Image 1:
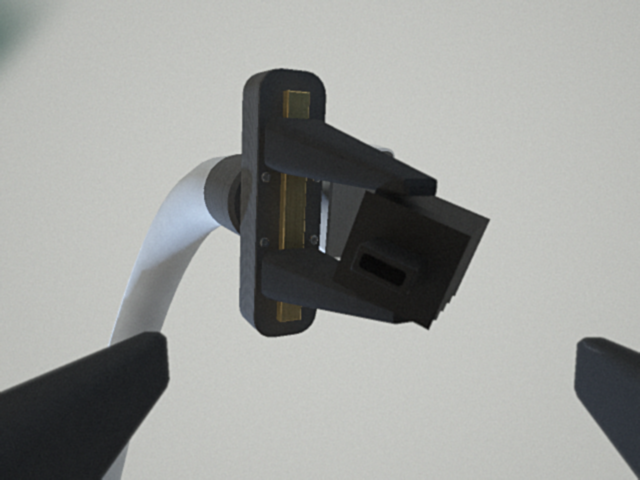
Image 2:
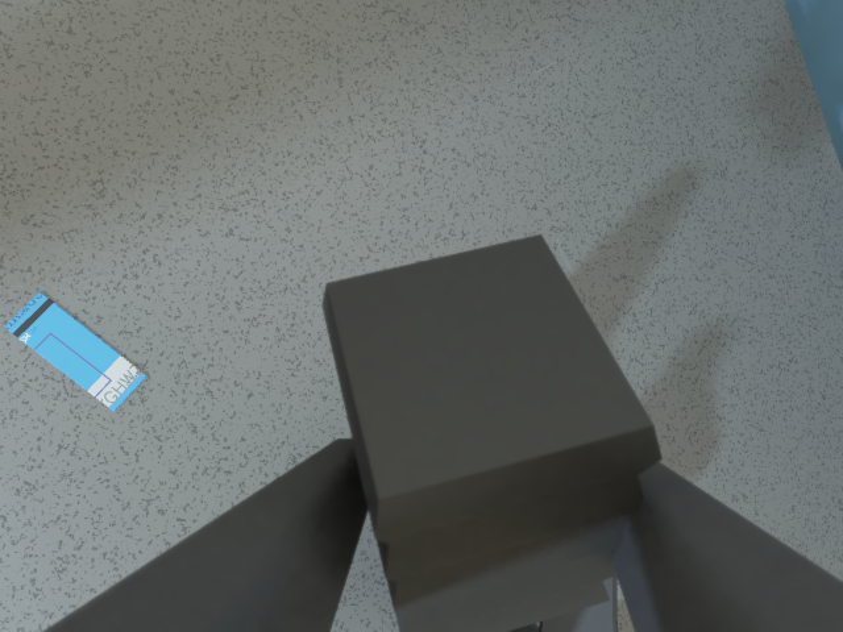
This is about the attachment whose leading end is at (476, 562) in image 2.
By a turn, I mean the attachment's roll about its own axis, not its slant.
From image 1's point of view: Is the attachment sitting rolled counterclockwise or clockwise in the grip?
Clockwise
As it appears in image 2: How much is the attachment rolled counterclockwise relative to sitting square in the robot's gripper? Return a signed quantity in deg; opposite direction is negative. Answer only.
18
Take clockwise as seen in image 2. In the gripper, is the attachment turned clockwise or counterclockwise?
Counterclockwise
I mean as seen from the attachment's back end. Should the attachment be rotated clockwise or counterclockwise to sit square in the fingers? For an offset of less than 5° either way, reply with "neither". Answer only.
Clockwise
